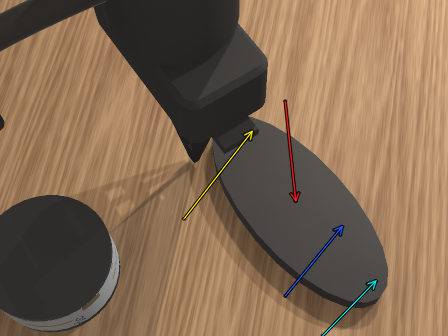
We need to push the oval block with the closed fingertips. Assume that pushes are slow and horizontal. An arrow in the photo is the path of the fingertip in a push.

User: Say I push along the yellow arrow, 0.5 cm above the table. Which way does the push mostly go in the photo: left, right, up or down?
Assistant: up

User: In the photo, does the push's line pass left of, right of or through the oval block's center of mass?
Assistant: Left of it

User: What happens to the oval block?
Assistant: It slides, and turns clockwise by about 25° (seen from above).
